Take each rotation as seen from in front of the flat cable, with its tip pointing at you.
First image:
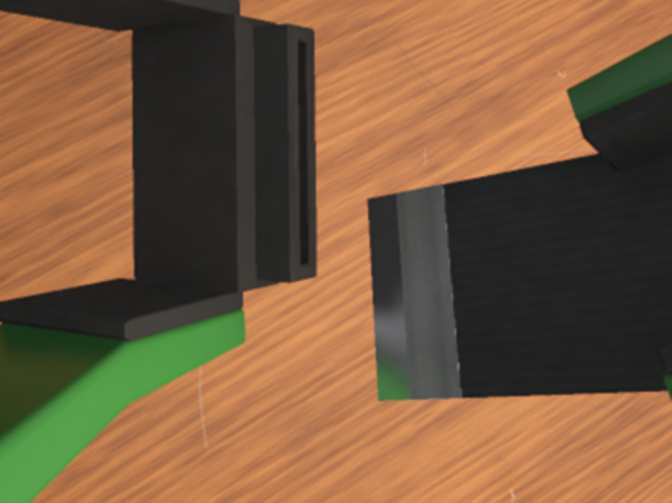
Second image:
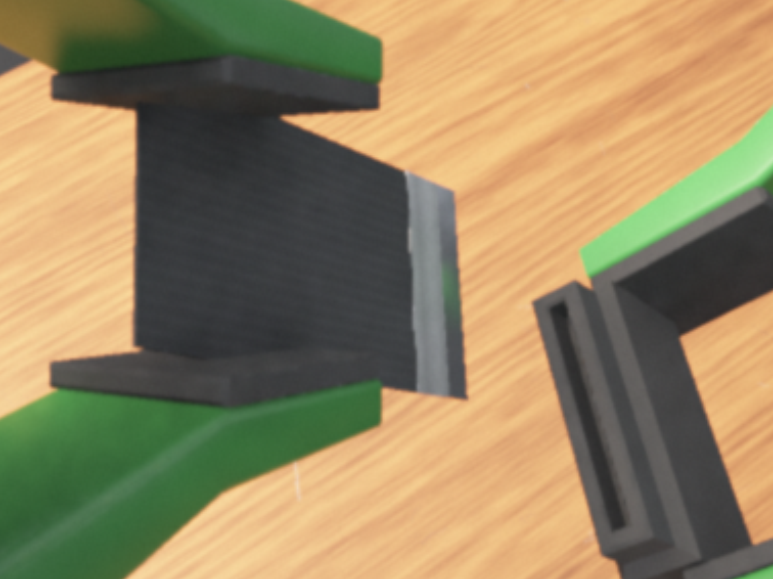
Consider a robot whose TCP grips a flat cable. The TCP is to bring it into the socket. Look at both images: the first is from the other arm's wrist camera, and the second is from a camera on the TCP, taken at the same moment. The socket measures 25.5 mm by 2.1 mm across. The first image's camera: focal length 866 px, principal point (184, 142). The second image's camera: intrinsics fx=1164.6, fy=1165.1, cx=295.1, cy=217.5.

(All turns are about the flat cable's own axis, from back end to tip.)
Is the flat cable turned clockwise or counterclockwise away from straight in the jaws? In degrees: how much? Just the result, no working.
11° clockwise

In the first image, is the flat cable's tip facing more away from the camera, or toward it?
Away

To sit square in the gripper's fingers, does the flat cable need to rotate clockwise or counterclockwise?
Counterclockwise
